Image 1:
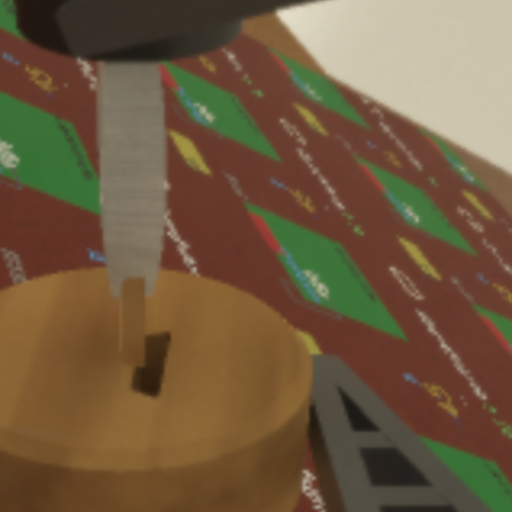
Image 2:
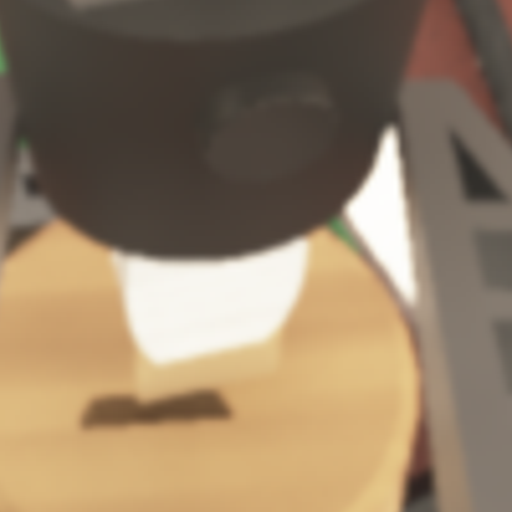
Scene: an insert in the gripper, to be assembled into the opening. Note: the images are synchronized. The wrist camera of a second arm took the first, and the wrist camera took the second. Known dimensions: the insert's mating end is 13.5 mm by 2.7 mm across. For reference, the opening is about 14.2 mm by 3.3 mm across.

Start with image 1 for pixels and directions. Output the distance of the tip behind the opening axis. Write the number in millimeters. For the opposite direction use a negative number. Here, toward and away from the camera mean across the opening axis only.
5.1
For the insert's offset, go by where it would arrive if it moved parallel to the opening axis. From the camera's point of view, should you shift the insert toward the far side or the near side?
The near side
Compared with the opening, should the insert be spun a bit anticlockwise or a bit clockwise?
clockwise
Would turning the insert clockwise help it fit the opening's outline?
Yes.
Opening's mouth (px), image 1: (150, 362)
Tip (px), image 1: (130, 338)
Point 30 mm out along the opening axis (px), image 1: (152, 102)
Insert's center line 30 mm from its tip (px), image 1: (129, 84)
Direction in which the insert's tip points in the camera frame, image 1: [0.01, 0.85, 0.52]
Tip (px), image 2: (204, 375)
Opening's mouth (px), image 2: (155, 408)
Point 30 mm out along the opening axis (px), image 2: (151, 224)
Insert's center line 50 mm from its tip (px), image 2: (211, 32)
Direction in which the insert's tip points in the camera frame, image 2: [0.00, 0.62, 0.78]
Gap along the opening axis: 0.2 mm
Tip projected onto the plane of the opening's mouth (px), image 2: (204, 376)
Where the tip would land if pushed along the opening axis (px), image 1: (130, 339)
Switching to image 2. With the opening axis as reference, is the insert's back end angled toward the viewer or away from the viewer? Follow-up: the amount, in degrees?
0 degrees
